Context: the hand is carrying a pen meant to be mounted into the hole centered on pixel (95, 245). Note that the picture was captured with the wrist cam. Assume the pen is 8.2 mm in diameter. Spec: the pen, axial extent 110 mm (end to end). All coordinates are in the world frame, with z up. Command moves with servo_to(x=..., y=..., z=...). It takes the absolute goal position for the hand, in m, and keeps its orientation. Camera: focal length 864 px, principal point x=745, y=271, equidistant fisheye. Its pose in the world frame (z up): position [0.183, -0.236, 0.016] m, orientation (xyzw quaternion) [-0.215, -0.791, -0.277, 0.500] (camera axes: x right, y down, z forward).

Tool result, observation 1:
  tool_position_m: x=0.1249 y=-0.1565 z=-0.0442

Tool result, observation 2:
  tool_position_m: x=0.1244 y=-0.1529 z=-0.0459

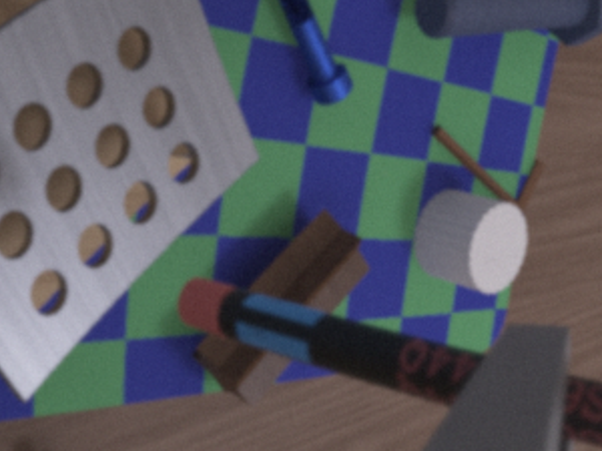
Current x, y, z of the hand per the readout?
x=0.1244 y=-0.1529 z=-0.0459
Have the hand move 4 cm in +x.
servo_to(x=0.1644, y=-0.1529, z=-0.0459)
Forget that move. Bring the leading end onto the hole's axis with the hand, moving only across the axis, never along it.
servo_to(x=0.1193, y=-0.1545, z=-0.0466)
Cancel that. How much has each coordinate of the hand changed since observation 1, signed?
x=-0.0005 y=0.0036 z=-0.0017
